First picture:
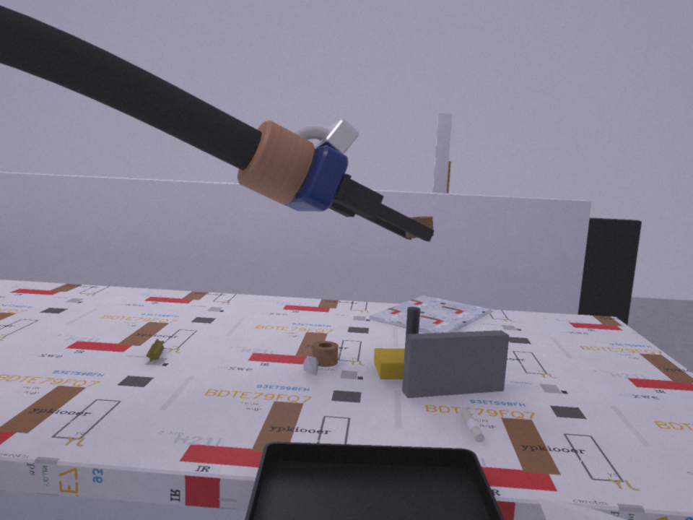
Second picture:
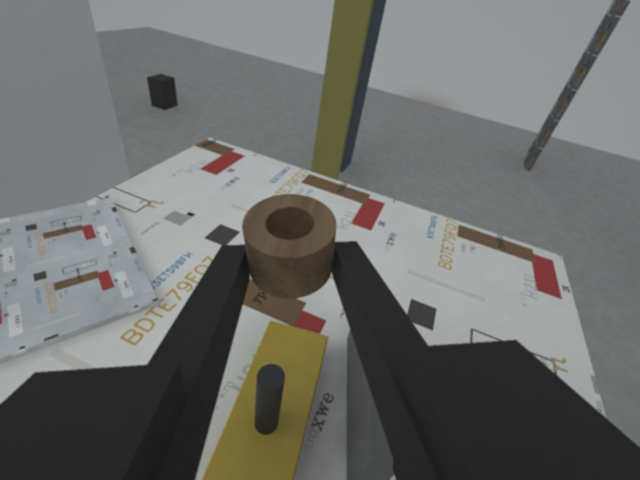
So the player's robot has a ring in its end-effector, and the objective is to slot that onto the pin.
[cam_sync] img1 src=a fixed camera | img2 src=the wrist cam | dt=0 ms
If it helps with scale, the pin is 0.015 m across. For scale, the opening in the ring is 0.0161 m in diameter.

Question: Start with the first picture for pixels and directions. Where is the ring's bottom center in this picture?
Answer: (419, 236)
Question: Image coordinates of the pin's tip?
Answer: (413, 308)
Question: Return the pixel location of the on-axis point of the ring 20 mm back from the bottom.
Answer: (418, 218)
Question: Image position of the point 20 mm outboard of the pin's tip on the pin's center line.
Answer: (415, 291)
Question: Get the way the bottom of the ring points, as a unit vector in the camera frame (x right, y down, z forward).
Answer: [0.08, 0.99, 0.12]
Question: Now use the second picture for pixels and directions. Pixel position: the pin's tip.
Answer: (270, 376)
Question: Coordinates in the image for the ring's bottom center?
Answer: (291, 264)
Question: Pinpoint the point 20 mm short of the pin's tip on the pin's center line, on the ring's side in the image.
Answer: (272, 356)
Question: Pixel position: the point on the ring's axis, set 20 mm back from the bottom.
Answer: (290, 225)
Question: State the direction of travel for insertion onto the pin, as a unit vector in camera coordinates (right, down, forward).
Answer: [-0.15, 0.77, 0.62]
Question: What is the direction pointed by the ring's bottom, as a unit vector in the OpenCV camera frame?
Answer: [-0.06, 0.71, 0.70]
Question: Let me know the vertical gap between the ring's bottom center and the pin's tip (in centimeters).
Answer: 8.39 cm
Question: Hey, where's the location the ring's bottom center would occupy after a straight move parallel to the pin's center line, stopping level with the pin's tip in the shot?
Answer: (277, 377)
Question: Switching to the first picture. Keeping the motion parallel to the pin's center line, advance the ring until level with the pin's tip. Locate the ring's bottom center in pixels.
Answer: (414, 309)
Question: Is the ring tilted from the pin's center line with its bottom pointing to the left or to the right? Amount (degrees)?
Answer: right, 7°
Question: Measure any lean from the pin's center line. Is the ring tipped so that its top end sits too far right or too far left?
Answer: left
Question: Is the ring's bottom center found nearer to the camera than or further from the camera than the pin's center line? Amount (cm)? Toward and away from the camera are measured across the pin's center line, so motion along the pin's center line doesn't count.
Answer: nearer, 0.33 cm
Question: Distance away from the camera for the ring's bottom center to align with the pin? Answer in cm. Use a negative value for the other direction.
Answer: 0.33
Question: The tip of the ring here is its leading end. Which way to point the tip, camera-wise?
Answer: Away from the camera.
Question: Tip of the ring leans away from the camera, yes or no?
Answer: No
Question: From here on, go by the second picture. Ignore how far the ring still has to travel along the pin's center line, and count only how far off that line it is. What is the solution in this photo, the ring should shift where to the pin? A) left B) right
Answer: A
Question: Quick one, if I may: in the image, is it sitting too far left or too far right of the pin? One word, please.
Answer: right
